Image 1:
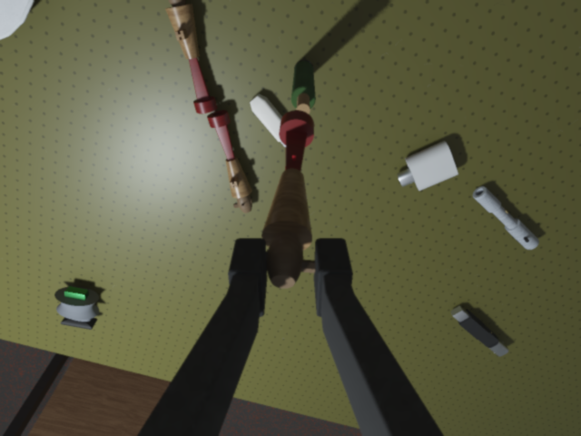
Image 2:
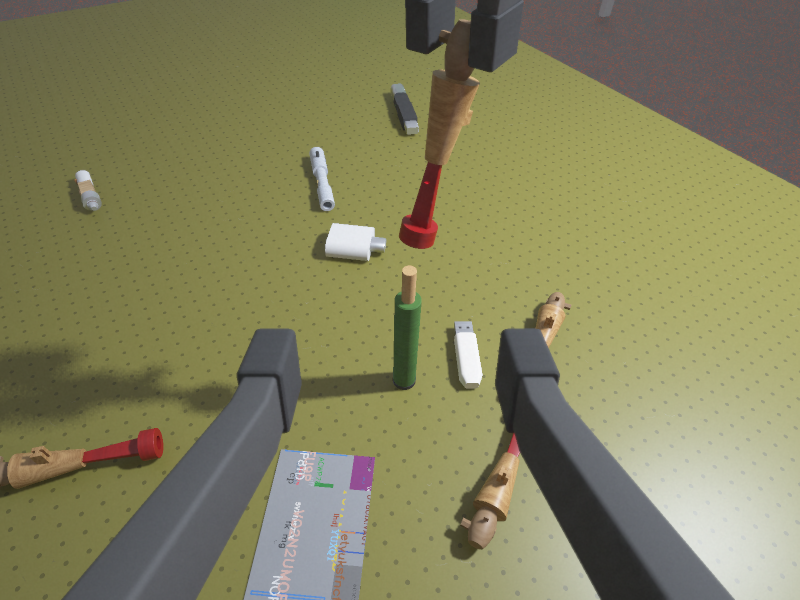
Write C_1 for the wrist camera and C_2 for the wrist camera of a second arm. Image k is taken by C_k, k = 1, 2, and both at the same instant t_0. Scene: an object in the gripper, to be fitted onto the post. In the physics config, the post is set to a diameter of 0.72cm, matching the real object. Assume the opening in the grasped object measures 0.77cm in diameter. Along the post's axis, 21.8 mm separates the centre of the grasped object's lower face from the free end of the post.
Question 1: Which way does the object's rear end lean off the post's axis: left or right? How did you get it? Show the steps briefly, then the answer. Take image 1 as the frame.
Leading end at (297, 124)
50 mm back along its center line: (290, 196)
If it were straight, that would be at (294, 170)
The difference has a component of 3.6 px left
At about 2.59 px/mm, that's 3.6 / 2.59 = 1.4 mm
Its rear end leans asin(1.4 / 50) = 2° that way, so its leading end points right
Final answer: left
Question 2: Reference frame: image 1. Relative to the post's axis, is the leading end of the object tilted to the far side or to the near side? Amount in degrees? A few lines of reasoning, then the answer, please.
If it were straight, the object would be seen about 19° from end-on
It's seen about 34° from end-on
Its rear end leans 34 - 19 = 15° to the far side, so its leading end points to the near side
Final answer: near side, 15°
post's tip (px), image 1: (303, 110)
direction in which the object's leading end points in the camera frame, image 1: [0.06, -0.73, 0.68]
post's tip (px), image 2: (409, 270)
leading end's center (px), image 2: (416, 239)
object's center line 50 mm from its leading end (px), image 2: (442, 133)
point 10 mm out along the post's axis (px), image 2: (410, 255)
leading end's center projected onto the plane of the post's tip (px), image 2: (414, 272)
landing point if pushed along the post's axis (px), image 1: (297, 110)
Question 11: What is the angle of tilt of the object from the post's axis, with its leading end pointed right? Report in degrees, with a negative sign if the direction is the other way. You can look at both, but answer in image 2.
-9
